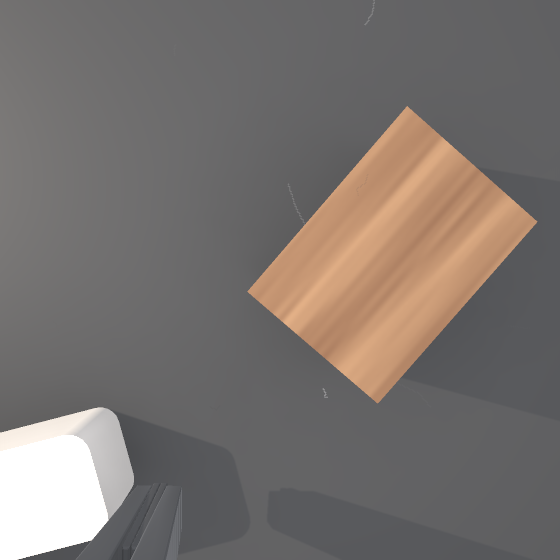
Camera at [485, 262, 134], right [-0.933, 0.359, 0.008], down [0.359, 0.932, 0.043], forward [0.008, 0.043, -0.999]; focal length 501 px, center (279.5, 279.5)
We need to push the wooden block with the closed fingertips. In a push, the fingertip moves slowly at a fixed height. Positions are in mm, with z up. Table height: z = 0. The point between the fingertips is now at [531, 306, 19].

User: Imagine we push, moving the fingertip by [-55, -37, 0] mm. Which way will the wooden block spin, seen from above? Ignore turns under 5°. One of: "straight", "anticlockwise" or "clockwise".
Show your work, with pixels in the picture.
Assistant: The push goes from [161, 503] to [322, 272].
In the picture, it goes mostly up.
The center of mass is at [373, 257].
The push's line passes left of the center of mass.
Pushing up, left of the center of mass, turns it clockwise.
Answer: clockwise
